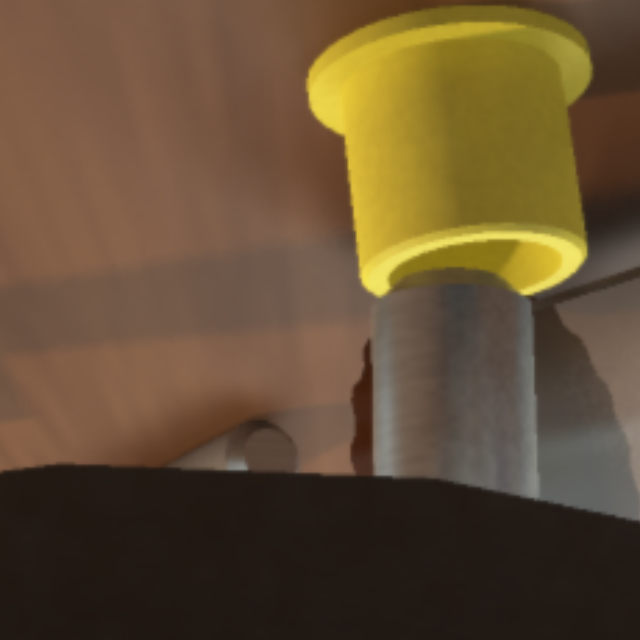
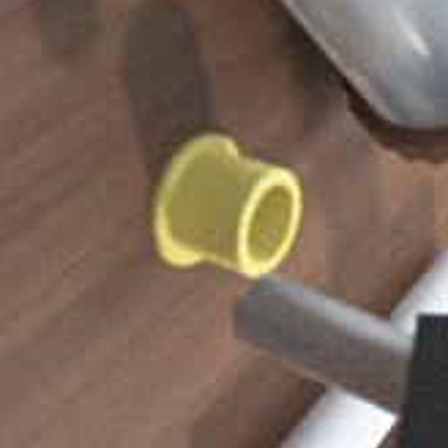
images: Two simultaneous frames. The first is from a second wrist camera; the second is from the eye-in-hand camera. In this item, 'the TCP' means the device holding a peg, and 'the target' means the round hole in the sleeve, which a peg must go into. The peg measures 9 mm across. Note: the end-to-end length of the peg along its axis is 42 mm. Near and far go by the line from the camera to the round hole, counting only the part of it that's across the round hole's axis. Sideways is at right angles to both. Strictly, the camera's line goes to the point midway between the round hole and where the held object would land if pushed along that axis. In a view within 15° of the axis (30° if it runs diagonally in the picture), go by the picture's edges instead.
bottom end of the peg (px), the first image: [451, 284]
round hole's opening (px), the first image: [475, 271]
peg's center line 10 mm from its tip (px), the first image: [455, 457]
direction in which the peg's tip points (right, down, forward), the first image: [-0.04, -0.97, 0.24]
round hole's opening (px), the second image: [271, 222]
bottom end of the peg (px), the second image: [247, 302]
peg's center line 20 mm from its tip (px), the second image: [382, 365]
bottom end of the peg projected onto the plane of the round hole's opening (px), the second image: [218, 291]
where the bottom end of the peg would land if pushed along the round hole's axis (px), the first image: [441, 205]
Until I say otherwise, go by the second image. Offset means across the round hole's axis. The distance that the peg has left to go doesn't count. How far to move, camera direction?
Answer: 6.7 mm away from the camera.
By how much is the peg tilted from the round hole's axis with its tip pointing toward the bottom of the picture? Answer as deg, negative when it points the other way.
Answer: -3
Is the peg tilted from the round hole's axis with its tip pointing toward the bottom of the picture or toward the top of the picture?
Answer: up
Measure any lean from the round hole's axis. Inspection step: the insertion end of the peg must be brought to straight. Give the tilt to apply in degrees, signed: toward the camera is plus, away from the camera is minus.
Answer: -5°
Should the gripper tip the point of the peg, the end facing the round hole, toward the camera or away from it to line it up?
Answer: Away from it
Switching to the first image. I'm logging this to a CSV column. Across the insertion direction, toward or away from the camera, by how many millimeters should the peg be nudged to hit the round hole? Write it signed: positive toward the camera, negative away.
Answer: -12.1
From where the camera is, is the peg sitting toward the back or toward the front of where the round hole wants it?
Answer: front
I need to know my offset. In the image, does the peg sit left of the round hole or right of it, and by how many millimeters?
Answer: Left of it, 1.5 mm
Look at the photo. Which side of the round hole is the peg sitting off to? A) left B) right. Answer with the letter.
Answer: A
